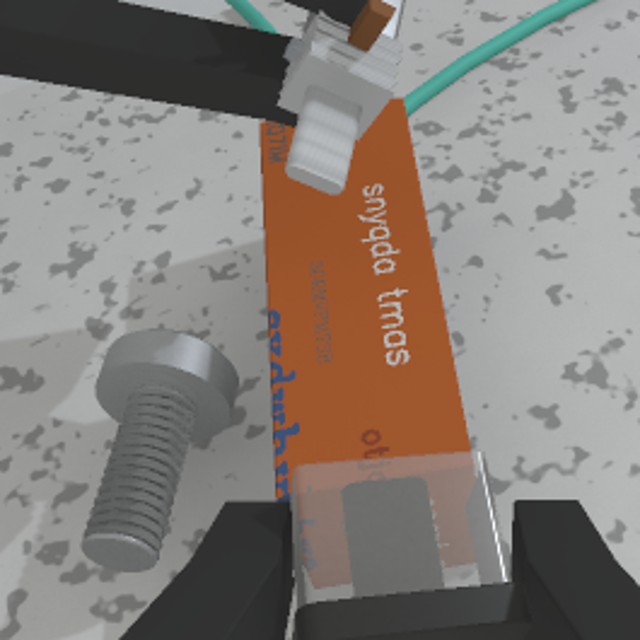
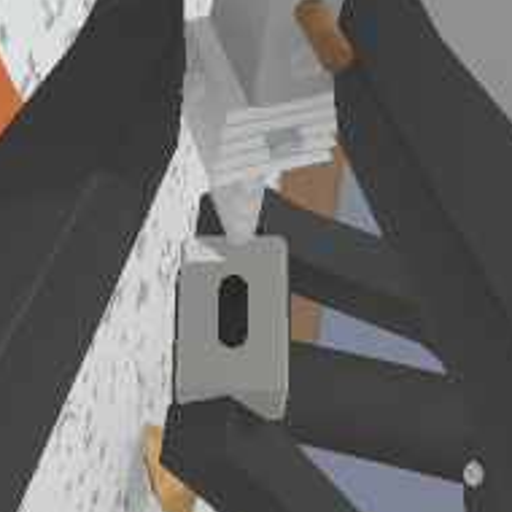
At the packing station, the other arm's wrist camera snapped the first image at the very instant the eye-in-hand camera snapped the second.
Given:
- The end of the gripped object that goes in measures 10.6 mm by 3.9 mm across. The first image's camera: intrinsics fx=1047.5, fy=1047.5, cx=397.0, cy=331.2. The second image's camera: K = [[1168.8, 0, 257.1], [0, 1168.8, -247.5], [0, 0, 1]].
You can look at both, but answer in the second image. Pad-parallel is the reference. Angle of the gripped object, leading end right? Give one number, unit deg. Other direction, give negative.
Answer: -8

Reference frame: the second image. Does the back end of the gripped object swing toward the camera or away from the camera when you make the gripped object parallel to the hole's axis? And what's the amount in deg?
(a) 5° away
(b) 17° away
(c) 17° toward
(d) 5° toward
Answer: c

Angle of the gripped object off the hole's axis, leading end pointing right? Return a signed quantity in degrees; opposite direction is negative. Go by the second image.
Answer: -7

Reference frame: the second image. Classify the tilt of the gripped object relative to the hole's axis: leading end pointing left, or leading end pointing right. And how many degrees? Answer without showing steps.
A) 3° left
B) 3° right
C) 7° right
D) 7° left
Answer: D

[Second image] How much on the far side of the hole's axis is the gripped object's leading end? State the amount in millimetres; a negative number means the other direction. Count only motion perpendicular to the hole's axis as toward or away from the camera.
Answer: -3.9

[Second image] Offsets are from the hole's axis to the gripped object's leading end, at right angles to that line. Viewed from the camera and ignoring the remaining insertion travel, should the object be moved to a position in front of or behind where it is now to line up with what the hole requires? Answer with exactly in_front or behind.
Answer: behind

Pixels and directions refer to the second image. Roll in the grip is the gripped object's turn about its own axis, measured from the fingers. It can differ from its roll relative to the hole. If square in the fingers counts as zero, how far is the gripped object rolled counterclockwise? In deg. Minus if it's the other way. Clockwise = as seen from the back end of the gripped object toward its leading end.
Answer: +21

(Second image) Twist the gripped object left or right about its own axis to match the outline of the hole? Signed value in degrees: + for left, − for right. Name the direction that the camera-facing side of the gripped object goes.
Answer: +20

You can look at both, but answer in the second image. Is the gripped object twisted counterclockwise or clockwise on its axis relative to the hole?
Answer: counterclockwise
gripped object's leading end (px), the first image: (314,181)
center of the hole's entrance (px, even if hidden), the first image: (383,487)
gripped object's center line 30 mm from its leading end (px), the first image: (346,48)
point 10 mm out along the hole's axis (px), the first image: (374,424)
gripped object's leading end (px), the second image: (231,211)
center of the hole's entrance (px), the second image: (233,310)
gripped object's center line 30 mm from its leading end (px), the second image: (263,53)
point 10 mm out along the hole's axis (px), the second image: (233,292)
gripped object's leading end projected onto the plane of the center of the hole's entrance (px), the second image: (229,334)
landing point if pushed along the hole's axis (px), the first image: (356,491)
